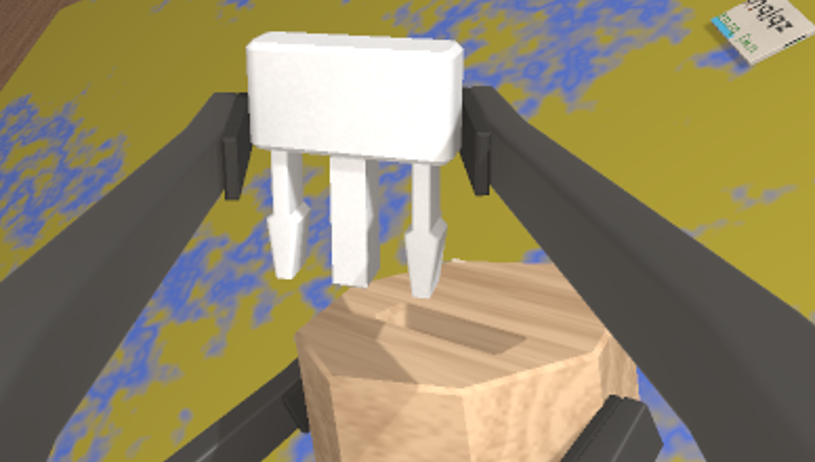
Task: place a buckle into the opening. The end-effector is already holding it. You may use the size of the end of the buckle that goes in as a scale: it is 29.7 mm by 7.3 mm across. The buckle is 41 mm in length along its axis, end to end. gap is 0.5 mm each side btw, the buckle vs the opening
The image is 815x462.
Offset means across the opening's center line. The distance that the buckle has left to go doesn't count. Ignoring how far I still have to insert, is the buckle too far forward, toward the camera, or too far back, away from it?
It's too far forward.

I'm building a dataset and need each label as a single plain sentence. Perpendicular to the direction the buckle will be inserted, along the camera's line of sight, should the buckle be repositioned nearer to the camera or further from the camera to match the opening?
It should be repositioned further from the camera.

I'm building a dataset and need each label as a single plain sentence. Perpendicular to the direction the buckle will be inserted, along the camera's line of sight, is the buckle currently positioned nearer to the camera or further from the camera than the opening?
It is positioned nearer to the camera.

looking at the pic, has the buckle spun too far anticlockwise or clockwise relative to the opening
anticlockwise

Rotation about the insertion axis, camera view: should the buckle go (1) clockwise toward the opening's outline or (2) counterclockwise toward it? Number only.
1

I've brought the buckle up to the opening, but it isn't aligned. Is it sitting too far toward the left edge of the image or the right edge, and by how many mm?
The left edge, 13.8 mm

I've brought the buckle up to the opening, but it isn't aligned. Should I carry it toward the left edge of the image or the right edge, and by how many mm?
The right edge, 13.8 mm

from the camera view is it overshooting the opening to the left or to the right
to the left

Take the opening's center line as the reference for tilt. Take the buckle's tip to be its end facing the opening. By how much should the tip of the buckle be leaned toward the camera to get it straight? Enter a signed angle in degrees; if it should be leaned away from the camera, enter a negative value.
7°

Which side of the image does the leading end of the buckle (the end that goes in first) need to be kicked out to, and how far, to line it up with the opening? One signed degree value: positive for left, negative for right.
-7°

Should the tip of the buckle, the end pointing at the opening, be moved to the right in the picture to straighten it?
Yes

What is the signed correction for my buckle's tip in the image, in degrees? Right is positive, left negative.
7°

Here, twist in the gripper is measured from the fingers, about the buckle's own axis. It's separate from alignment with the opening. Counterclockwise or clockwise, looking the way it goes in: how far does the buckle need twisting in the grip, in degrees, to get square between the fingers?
counterclockwise, 19 degrees

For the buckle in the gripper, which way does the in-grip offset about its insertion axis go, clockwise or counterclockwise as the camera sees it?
clockwise
